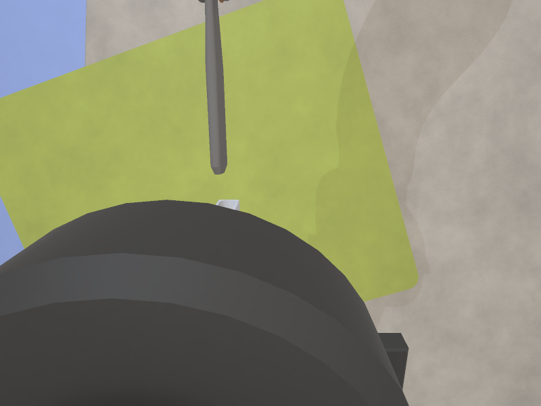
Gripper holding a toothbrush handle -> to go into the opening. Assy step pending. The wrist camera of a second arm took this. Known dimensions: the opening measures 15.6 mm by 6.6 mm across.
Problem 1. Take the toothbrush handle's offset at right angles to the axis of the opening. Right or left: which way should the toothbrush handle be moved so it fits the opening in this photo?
right

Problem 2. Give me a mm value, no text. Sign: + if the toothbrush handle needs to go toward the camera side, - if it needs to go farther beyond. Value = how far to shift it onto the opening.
36
